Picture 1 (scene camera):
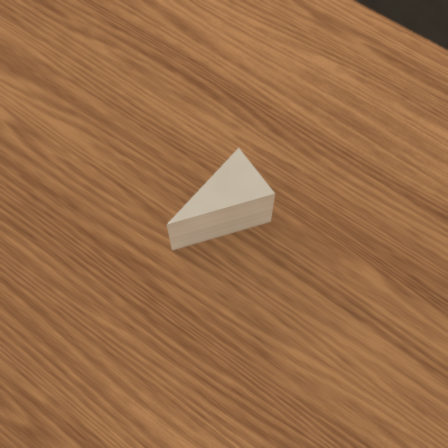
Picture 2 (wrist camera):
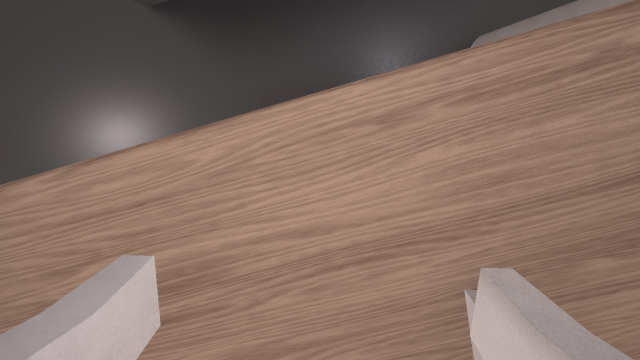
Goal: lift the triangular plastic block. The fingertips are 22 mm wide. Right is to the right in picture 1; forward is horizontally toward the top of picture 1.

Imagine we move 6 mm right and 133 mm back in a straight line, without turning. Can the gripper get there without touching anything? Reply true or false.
true
